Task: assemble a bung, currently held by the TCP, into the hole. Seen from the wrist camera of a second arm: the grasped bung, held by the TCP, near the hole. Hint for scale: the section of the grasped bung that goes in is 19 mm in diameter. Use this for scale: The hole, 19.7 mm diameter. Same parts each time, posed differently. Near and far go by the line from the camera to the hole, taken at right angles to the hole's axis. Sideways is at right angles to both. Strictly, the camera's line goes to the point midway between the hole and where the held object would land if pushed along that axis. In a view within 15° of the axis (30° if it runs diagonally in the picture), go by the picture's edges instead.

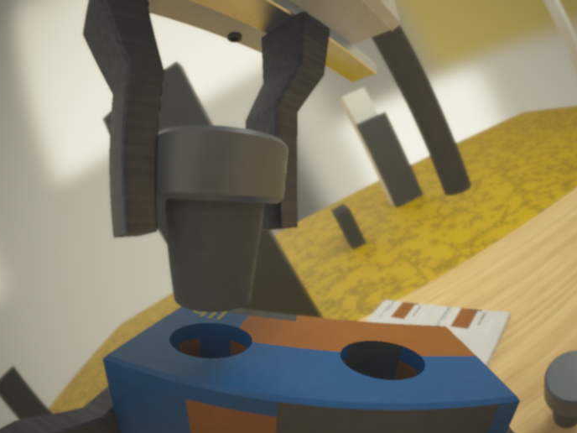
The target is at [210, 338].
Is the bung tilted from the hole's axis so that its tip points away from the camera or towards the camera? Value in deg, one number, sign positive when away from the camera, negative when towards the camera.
3
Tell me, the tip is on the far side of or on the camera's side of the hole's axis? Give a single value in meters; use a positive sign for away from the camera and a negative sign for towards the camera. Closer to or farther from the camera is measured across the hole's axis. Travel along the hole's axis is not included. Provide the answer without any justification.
-0.0058
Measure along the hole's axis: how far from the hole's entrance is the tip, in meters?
0.0119 m

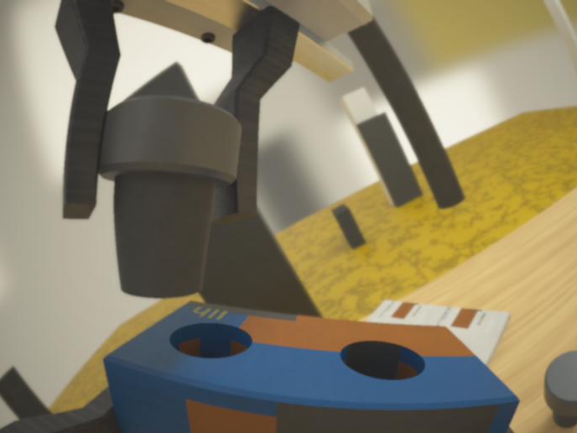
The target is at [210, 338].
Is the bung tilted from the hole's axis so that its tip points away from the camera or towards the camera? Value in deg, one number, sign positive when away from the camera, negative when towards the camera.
-2
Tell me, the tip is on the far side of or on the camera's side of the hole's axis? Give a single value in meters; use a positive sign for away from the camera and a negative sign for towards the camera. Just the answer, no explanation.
-0.0090
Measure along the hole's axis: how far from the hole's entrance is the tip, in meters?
0.0146 m

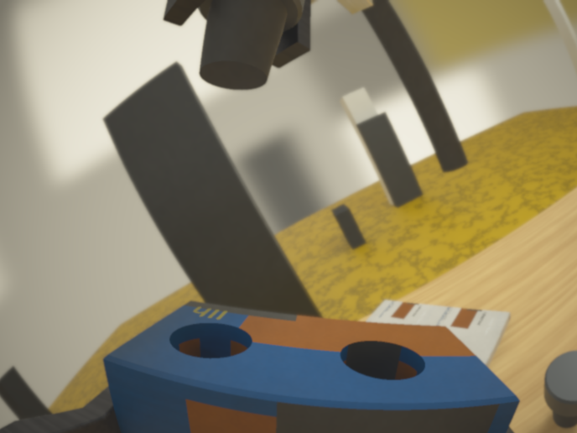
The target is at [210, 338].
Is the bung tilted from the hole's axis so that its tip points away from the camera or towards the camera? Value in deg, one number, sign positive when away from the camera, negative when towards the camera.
0
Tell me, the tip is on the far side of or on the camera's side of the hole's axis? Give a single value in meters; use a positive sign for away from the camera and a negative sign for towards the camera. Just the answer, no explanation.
0.0000
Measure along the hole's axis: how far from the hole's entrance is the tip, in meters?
0.0599 m

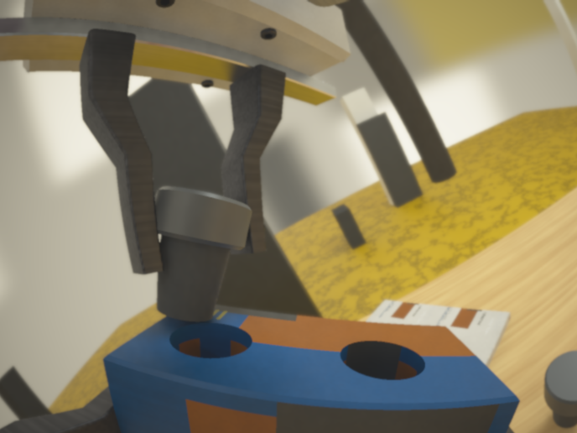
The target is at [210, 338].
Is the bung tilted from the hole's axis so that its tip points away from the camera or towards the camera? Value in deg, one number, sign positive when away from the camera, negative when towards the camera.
-5
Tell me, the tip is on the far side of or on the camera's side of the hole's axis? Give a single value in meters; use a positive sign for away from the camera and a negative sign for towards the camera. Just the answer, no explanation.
0.0138
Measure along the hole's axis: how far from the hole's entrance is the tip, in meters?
0.0015 m

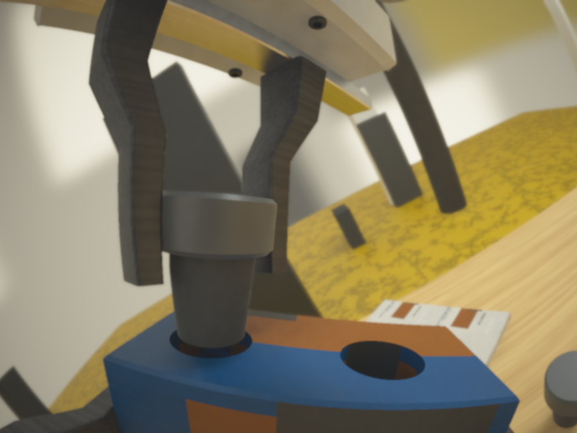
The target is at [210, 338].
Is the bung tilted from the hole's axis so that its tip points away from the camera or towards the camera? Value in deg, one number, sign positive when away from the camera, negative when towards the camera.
0
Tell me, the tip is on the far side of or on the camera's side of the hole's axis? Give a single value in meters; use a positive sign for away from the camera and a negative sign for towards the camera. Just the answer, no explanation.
0.0003
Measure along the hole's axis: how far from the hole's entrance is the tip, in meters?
0.0014 m

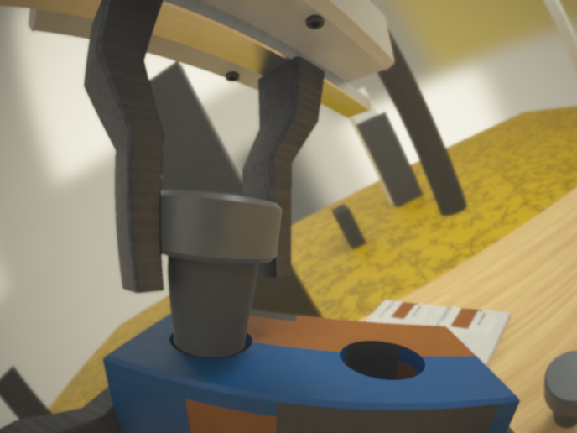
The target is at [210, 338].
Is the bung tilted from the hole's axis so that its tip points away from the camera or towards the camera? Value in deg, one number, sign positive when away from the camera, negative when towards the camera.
-2
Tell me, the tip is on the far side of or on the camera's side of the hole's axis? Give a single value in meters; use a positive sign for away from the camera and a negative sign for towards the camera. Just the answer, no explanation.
-0.0033
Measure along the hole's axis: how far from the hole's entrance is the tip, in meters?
0.0008 m

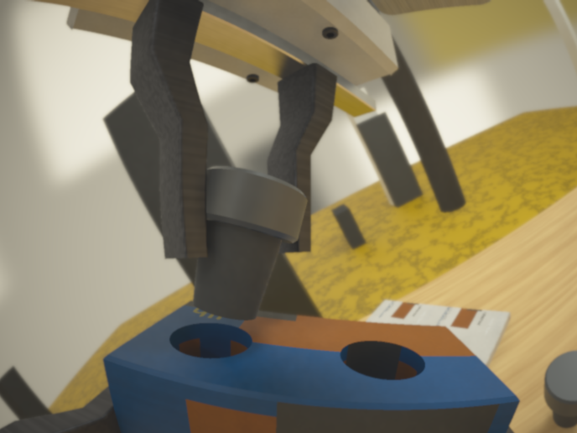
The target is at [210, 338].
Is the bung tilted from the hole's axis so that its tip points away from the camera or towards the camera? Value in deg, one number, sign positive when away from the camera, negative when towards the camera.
-7
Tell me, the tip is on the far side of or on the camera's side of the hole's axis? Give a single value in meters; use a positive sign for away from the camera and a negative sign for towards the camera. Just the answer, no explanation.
0.0040
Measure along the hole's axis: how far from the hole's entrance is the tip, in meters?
0.0058 m

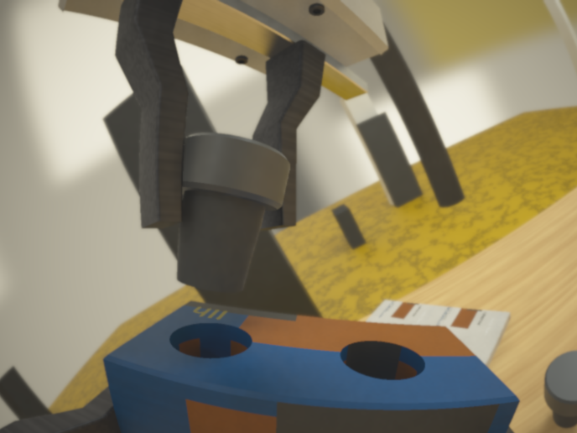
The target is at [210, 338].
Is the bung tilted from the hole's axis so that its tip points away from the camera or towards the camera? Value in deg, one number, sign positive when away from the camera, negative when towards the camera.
-4
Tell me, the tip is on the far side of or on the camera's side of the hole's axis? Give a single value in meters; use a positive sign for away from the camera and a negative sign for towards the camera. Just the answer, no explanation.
0.0030
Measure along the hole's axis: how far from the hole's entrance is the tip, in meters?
0.0124 m
